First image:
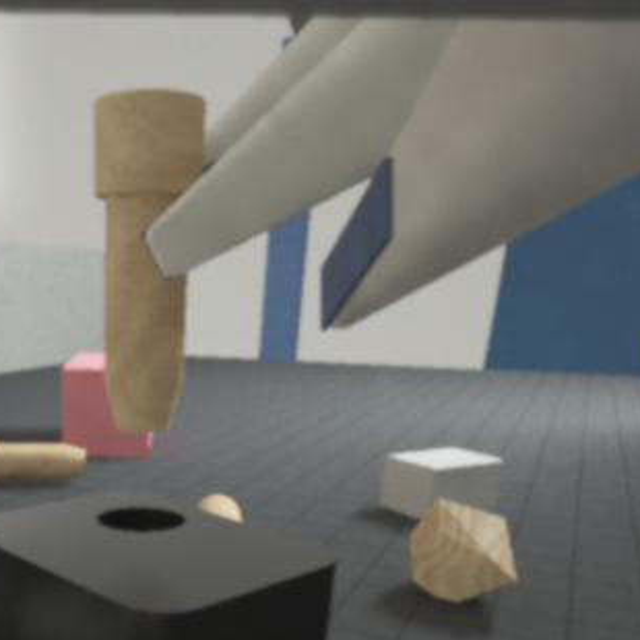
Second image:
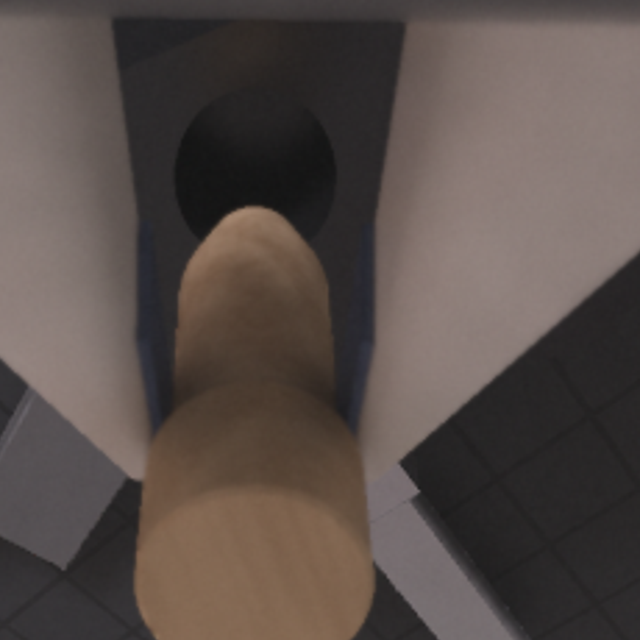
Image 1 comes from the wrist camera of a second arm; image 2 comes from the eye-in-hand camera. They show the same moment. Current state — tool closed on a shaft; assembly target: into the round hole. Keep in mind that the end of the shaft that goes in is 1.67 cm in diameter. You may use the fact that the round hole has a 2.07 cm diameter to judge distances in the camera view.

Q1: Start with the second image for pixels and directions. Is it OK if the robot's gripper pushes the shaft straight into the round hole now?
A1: Yes. It's lined up and straight, so push it straight in.
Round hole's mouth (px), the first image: (140, 518)
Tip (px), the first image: (142, 428)
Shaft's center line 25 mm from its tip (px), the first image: (145, 304)
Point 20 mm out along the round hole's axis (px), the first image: (142, 429)
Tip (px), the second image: (254, 258)
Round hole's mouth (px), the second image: (255, 181)
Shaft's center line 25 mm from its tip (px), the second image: (254, 374)
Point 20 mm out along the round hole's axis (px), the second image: (254, 257)
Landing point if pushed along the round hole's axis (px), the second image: (255, 181)
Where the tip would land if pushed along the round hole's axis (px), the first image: (140, 518)
